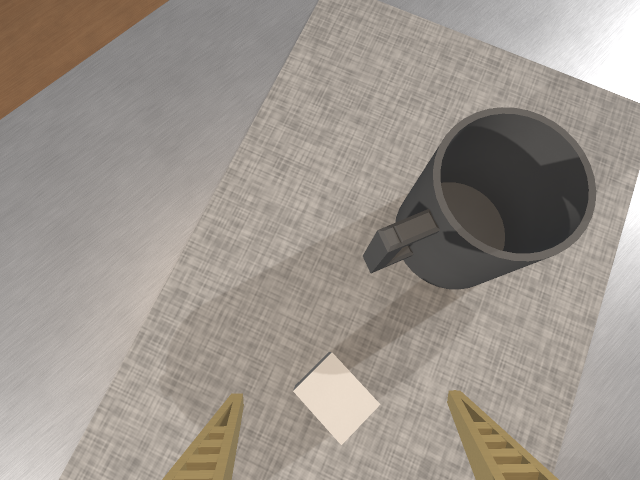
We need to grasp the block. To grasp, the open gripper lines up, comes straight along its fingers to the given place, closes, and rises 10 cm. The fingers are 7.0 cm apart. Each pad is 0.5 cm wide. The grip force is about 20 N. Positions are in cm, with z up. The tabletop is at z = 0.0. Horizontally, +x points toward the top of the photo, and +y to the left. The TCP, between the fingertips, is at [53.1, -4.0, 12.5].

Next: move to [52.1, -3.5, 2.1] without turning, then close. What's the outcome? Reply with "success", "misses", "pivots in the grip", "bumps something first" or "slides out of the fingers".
success
